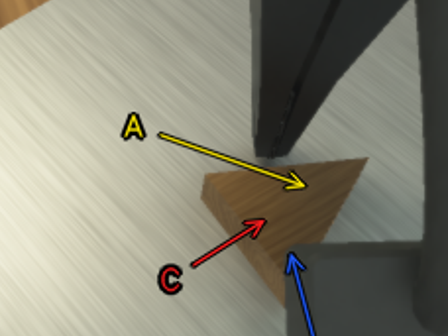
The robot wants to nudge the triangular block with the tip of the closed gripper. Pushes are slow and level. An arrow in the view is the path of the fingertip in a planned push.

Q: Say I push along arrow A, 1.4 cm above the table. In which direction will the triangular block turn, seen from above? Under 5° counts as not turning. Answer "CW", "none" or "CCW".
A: CW
